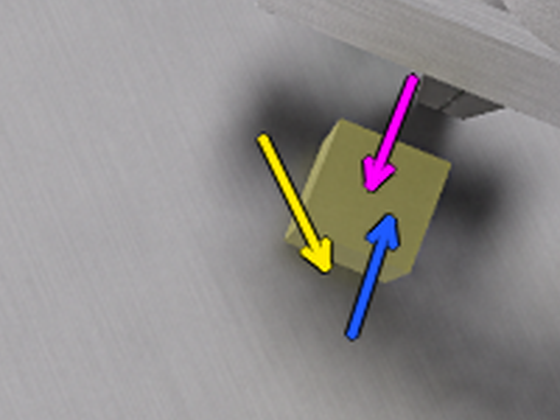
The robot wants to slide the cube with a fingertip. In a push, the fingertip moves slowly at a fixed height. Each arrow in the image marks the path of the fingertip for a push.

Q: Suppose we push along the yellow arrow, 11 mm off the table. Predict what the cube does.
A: It slides, and turns counterclockwise by about 40° (seen from above).
